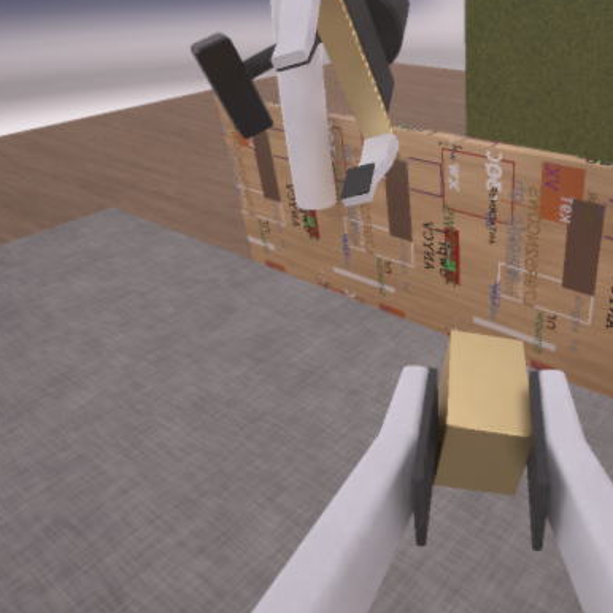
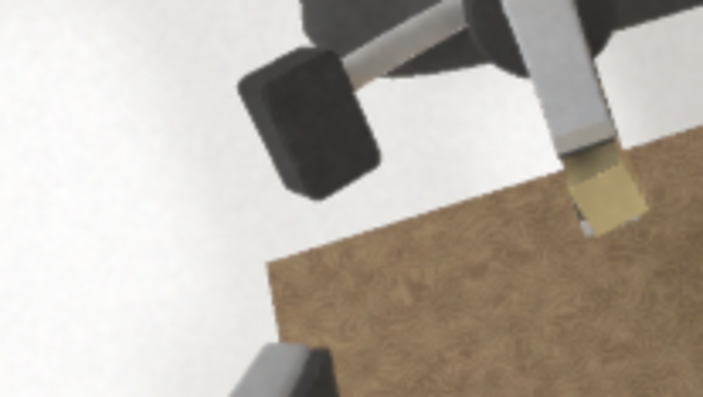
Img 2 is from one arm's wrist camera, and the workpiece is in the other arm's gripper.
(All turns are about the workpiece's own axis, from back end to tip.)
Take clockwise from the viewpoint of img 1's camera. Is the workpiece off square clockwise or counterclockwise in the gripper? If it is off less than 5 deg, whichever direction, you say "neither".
clockwise
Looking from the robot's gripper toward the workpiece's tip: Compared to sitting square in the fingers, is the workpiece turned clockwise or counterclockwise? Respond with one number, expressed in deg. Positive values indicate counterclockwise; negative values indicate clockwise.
-10
